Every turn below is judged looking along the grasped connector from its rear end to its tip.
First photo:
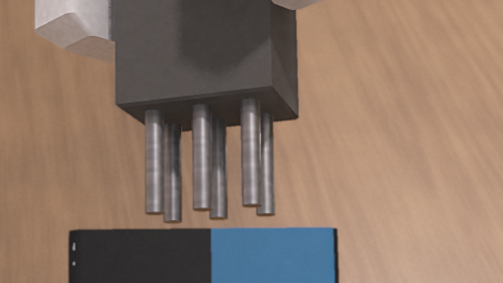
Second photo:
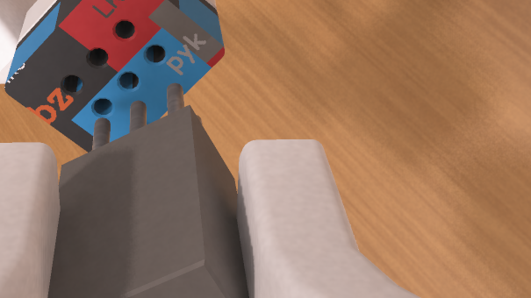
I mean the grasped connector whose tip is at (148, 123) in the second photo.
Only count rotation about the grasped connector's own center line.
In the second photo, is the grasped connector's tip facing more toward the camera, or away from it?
Away
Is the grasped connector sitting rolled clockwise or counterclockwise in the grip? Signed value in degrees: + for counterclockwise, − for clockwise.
28
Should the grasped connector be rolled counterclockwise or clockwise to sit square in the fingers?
Clockwise
